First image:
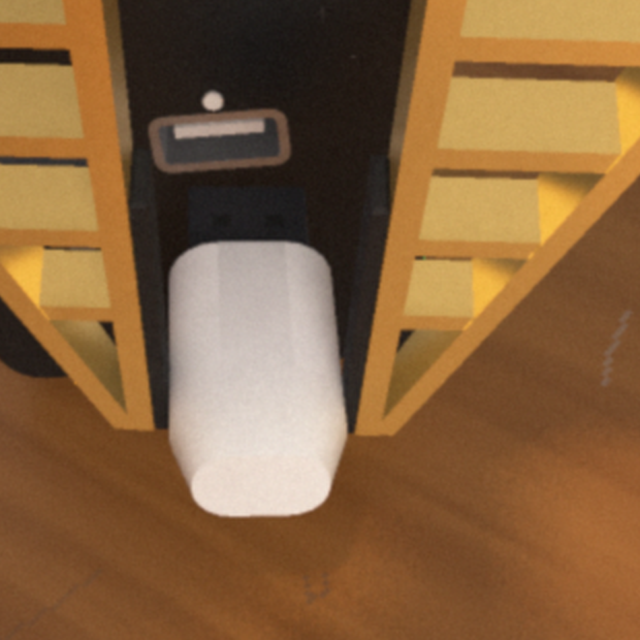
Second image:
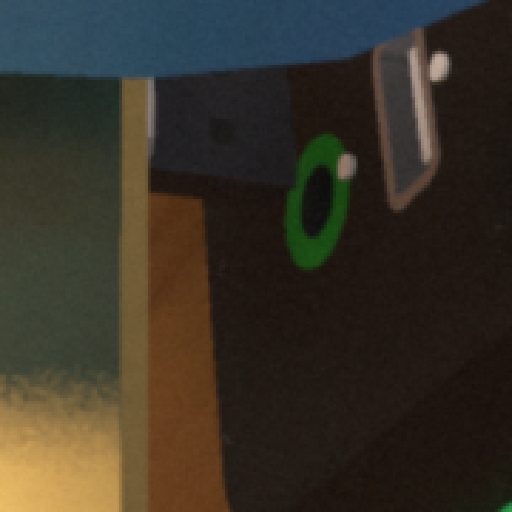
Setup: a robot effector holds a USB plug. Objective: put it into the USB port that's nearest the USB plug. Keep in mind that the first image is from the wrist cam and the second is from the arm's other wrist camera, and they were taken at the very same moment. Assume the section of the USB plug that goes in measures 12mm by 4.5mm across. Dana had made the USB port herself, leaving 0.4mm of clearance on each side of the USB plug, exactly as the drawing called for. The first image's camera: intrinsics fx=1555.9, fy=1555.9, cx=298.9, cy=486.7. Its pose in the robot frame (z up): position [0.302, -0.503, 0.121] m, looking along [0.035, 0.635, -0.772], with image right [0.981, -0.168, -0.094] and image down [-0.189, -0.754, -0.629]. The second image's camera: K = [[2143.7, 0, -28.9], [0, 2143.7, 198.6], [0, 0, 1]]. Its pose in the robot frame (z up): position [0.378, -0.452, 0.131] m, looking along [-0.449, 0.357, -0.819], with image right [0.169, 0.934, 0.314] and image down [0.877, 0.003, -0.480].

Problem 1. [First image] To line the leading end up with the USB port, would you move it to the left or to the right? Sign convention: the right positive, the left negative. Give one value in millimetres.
-3.0
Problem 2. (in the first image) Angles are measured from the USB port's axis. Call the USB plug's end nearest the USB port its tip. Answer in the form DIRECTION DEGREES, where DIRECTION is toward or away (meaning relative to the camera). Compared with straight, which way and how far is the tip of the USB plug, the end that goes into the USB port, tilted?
away 2
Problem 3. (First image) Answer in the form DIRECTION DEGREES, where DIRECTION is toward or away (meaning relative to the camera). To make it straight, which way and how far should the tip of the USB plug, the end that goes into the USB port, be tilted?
toward 2
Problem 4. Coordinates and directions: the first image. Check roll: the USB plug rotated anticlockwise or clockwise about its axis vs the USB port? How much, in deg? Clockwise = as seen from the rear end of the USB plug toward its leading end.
clockwise, 7°
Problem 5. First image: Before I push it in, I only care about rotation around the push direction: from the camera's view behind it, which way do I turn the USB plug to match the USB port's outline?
Counterclockwise
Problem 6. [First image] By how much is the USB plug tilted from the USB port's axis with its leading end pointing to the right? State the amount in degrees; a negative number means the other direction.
-3
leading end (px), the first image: (246, 202)
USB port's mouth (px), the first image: (219, 141)
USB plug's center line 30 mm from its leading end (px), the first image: (257, 410)
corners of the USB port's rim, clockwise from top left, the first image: (157, 125), (276, 116), (281, 156), (165, 165)
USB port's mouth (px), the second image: (404, 107)
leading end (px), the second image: (278, 120)
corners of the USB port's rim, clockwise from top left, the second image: (412, 15), (432, 164), (397, 200), (378, 54)
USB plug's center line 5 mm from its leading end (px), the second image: (214, 111)
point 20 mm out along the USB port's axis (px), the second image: (151, 61)
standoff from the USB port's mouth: 10.4 mm
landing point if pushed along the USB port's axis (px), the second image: (409, 143)
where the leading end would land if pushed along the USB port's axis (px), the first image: (248, 139)
